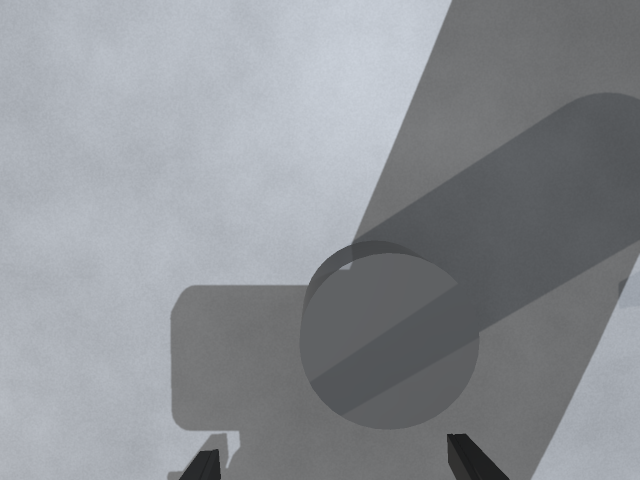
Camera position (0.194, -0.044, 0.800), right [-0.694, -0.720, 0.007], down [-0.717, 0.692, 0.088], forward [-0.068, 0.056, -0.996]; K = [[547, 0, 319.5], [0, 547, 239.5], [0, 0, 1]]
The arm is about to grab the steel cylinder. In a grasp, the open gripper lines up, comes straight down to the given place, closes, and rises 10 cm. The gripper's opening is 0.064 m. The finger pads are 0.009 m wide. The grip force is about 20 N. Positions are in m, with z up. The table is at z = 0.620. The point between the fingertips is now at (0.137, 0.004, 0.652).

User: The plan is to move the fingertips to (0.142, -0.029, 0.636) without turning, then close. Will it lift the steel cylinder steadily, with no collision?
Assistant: Yes

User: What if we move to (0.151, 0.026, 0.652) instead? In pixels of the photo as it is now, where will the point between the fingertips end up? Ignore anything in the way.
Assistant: (243, 476)
